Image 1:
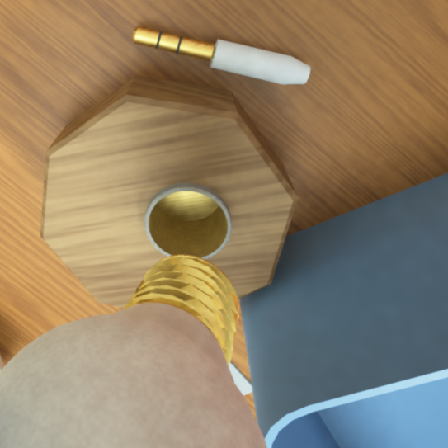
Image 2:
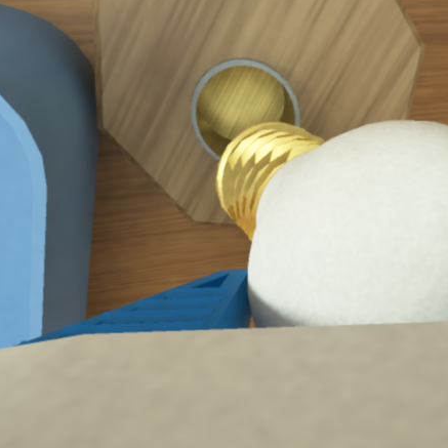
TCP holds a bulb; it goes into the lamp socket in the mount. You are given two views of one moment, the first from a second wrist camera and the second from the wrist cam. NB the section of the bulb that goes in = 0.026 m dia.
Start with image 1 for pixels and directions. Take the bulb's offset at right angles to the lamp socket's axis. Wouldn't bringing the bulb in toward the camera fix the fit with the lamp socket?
No
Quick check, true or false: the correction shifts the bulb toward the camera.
False
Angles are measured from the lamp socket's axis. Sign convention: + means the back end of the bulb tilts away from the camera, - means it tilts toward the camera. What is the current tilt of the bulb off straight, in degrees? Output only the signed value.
-11
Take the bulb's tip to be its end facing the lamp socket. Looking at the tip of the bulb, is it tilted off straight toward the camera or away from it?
Away
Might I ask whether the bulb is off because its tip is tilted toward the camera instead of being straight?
No
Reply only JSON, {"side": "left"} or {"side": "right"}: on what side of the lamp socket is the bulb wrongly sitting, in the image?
{"side": "right"}
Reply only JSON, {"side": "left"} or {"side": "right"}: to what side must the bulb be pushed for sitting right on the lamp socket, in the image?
{"side": "left"}
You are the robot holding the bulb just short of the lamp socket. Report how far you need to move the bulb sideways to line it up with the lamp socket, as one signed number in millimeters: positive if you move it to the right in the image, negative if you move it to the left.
-0.9 mm
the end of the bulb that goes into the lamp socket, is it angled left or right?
right
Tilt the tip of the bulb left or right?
Left
